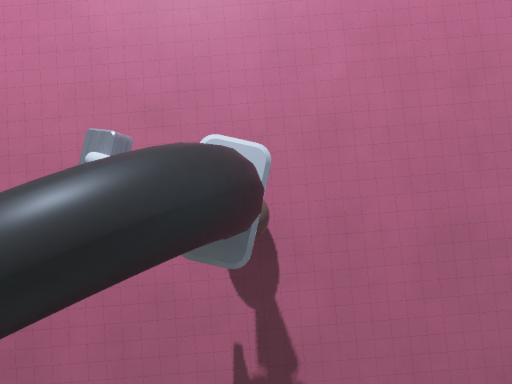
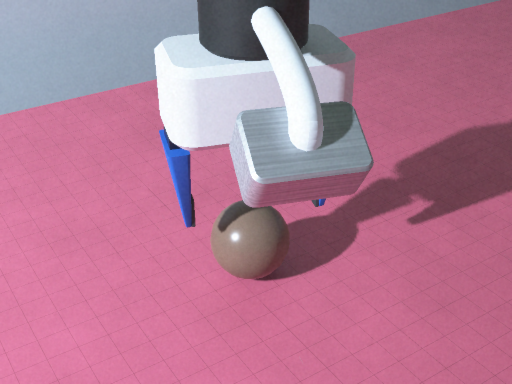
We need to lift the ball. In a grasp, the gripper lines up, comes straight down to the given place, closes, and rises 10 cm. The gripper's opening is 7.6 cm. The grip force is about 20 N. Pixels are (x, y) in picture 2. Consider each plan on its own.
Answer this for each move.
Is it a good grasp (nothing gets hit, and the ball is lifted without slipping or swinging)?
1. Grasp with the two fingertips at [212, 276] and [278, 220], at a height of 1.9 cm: Yes.
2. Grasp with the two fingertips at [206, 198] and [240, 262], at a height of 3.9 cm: No.
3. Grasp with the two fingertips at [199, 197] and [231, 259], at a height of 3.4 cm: No.
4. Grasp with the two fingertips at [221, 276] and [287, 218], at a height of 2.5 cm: Yes.
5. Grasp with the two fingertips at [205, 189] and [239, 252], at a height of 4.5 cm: No.
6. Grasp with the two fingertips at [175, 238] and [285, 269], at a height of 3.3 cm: No.
